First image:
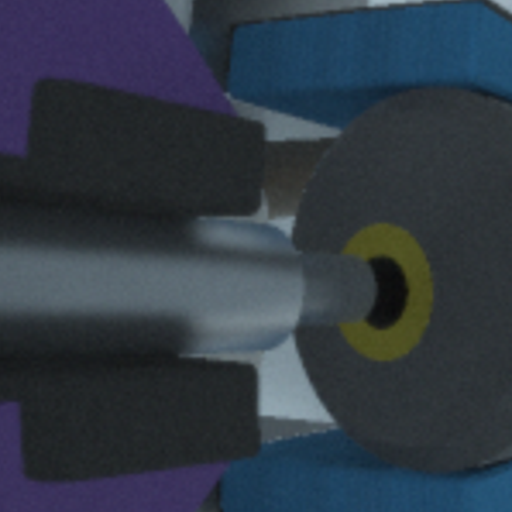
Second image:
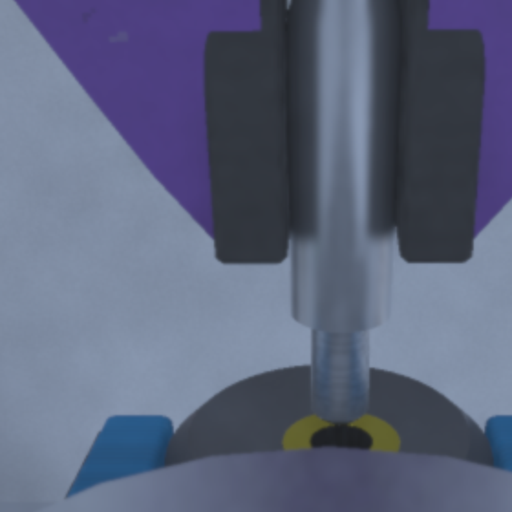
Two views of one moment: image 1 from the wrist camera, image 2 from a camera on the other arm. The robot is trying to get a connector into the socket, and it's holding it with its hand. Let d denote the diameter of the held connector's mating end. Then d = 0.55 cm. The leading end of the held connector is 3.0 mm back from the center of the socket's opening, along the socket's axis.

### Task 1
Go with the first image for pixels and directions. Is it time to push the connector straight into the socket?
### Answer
Yes. It's lined up and straight, so guide it straight in.
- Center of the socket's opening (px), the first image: (380, 292)
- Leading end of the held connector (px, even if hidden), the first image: (358, 289)
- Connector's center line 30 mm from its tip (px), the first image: (44, 280)
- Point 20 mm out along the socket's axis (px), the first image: (200, 287)
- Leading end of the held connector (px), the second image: (339, 414)
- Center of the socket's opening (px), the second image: (341, 441)
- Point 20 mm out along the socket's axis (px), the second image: (342, 248)
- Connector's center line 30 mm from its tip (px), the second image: (343, 97)
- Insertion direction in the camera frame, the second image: [0.00, 0.85, 0.52]
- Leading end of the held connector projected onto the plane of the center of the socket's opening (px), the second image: (339, 441)
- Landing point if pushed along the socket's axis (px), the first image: (381, 289)
